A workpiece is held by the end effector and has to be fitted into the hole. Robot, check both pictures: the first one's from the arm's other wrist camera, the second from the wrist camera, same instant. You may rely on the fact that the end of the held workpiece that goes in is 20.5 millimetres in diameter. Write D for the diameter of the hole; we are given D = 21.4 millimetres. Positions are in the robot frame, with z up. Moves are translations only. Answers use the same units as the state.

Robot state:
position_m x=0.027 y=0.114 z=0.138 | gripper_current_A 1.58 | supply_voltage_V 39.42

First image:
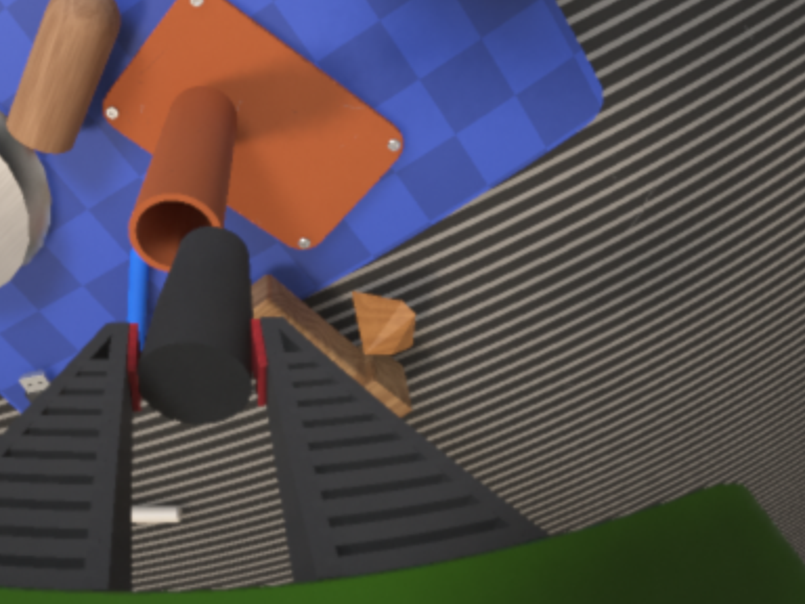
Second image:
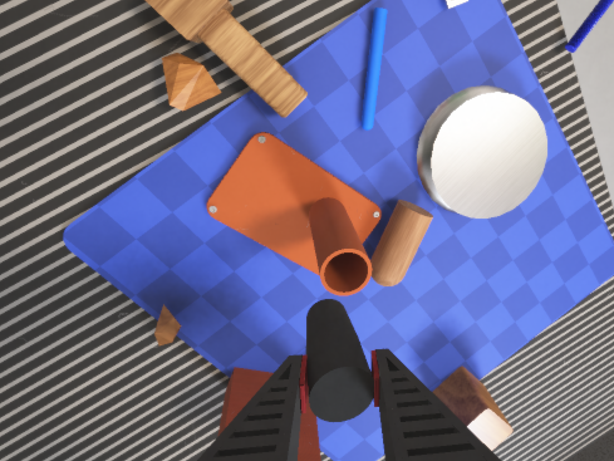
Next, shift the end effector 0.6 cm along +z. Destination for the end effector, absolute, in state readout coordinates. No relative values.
x=0.027 y=0.114 z=0.144
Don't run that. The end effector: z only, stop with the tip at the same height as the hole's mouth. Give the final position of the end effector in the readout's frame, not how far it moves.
x=0.027 y=0.114 z=0.116
